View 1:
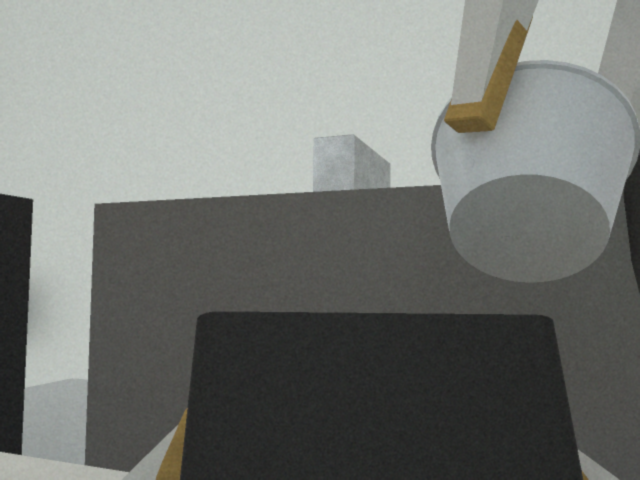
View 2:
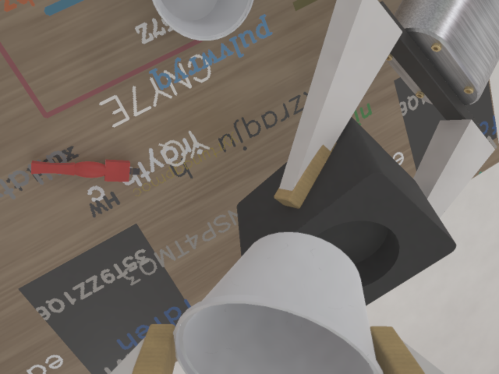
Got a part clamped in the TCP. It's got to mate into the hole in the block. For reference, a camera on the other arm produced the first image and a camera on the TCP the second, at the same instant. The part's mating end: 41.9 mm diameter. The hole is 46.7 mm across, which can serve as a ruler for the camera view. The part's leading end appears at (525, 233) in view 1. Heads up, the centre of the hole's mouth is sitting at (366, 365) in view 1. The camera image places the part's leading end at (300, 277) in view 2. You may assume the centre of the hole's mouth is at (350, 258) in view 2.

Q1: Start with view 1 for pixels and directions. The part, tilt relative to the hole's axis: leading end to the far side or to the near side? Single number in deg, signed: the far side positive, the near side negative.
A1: -19.0
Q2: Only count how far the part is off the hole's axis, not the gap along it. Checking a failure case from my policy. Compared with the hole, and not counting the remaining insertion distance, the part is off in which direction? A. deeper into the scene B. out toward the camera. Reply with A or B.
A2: A
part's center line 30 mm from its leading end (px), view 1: (528, 165)
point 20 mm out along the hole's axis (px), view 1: (364, 290)
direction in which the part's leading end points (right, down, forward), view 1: [-0.27, 0.71, -0.65]
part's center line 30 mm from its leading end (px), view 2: (279, 349)
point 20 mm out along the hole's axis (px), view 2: (362, 291)
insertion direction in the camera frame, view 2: [-0.08, -0.60, 0.80]
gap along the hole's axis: 37.6 mm
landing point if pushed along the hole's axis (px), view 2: (285, 209)
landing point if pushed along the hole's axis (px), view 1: (549, 367)
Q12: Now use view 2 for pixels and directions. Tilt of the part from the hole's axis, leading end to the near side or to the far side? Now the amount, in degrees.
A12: far side, 7.1°
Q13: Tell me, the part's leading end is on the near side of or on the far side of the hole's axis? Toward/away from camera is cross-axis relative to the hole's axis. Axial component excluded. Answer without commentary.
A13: near side
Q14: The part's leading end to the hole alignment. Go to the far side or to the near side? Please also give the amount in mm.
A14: far side, 40.3 mm
